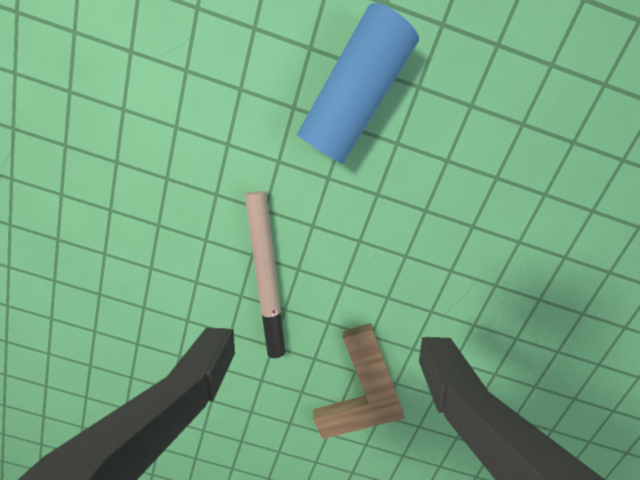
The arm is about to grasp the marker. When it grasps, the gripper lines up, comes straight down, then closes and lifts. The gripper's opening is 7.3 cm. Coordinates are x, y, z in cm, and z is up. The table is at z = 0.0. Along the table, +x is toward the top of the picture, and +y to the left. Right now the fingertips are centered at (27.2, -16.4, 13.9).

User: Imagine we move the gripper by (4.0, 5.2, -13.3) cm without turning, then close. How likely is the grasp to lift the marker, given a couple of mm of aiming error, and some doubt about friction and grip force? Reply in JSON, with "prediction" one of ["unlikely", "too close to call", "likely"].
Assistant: {"prediction": "likely"}

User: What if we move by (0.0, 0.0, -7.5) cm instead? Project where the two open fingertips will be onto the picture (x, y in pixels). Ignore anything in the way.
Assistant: (269, 268) and (388, 273)

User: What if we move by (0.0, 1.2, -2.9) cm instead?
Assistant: (228, 305) and (380, 311)
